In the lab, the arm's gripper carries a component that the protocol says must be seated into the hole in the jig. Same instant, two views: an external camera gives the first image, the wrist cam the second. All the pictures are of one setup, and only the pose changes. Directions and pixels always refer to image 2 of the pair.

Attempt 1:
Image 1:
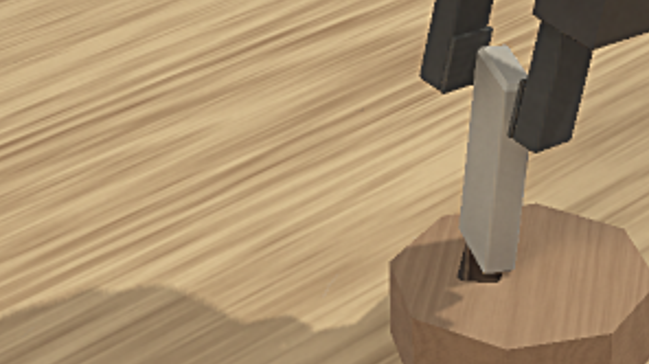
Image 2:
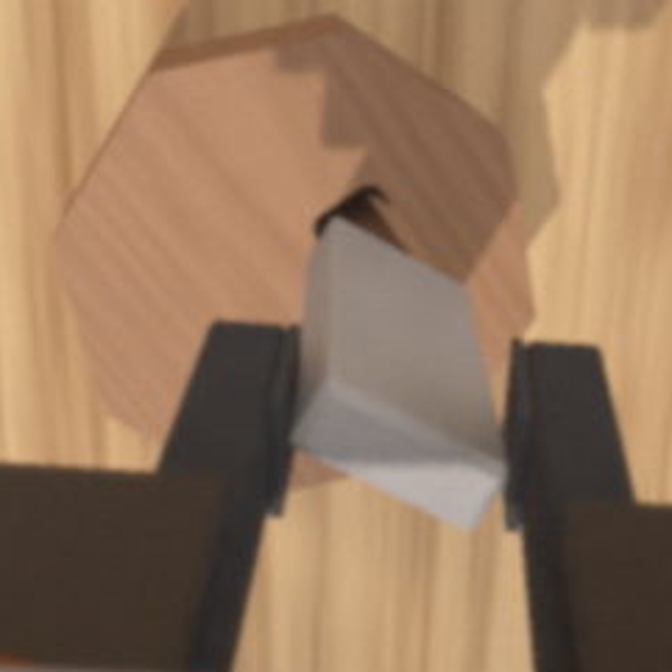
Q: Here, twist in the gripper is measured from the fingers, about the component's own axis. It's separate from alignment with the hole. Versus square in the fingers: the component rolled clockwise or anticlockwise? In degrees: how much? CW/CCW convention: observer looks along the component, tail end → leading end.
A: 27° clockwise
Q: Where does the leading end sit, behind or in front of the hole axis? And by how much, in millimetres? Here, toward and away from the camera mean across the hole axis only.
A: 0.1 mm behind
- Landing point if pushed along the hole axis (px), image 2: (386, 271)
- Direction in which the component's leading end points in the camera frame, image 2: [-0.05, -0.42, 0.90]
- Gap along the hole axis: 1.3 mm

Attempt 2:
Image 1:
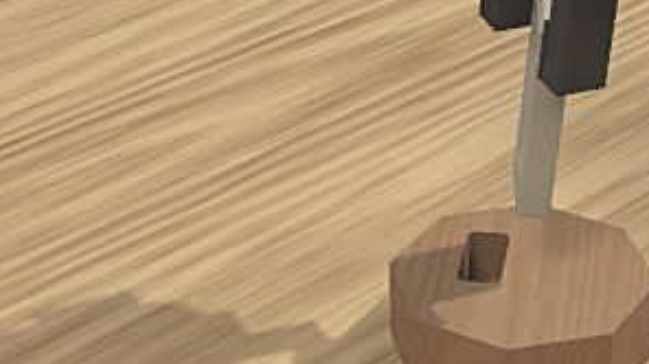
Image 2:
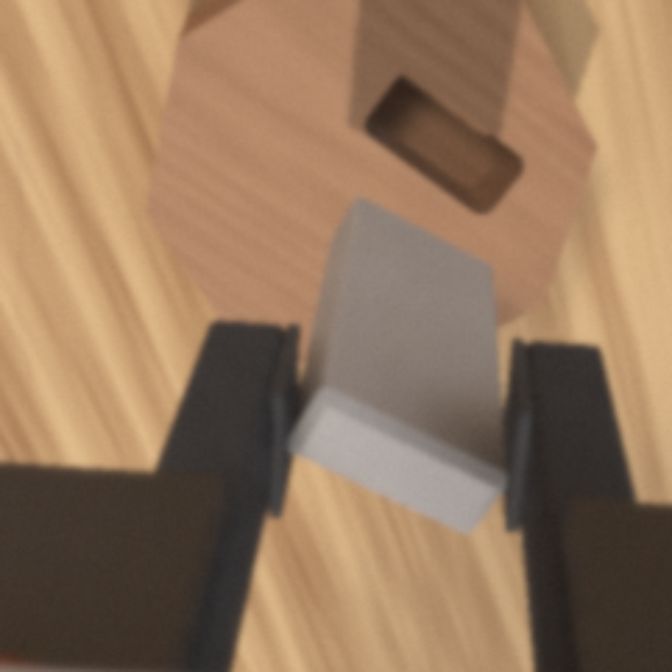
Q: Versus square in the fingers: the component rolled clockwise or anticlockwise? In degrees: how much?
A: 26° clockwise
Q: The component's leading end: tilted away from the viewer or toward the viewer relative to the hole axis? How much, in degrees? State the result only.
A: 0°
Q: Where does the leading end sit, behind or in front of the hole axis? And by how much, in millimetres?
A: 6.5 mm behind
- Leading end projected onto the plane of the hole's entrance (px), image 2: (400, 208)
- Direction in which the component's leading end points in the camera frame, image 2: [0.02, -0.49, 0.87]
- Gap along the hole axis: 17.5 mm

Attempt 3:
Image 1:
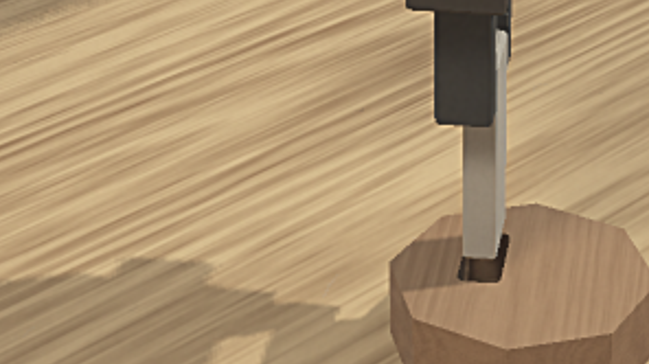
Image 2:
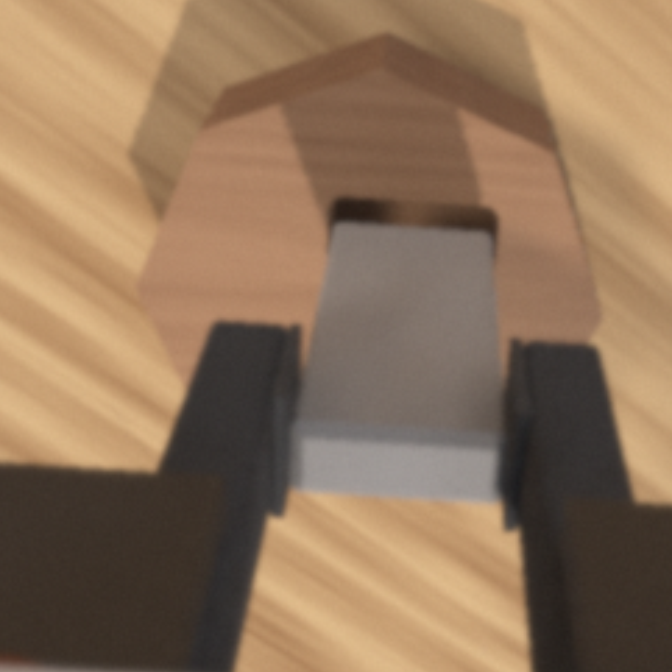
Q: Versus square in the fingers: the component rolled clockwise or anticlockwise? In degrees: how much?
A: 0°
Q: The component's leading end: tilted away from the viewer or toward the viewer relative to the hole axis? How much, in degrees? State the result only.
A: 0°
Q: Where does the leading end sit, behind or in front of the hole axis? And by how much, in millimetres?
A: 0.0 mm
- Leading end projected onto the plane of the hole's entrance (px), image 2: (412, 238)
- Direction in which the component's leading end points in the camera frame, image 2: [0.02, -0.49, 0.87]
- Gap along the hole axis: 4.8 mm

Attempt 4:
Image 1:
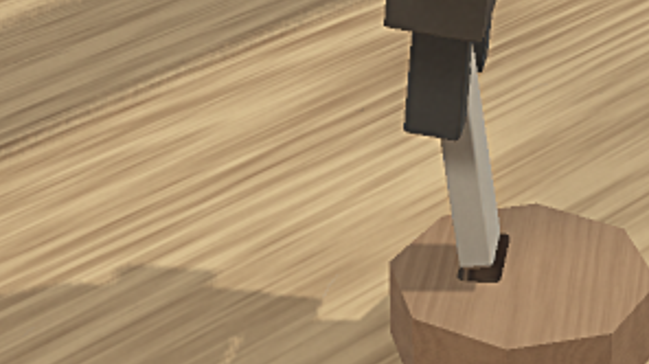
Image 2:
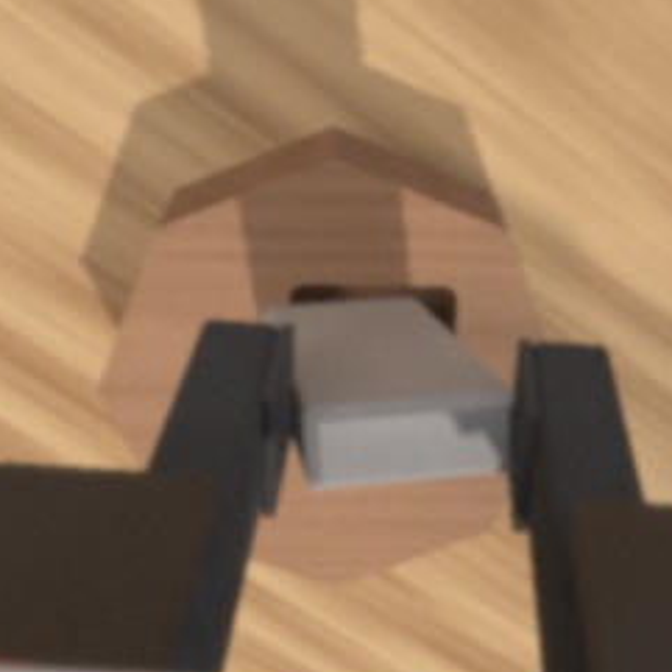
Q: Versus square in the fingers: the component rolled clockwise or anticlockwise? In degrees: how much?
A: 6° anticlockwise
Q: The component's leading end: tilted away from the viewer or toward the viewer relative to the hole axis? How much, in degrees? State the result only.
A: 9° away
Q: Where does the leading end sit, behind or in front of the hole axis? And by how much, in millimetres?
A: 0.4 mm in front
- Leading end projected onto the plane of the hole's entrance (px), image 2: (341, 320)
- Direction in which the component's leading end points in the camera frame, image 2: [-0.19, -0.25, 0.95]
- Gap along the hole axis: 3.7 mm
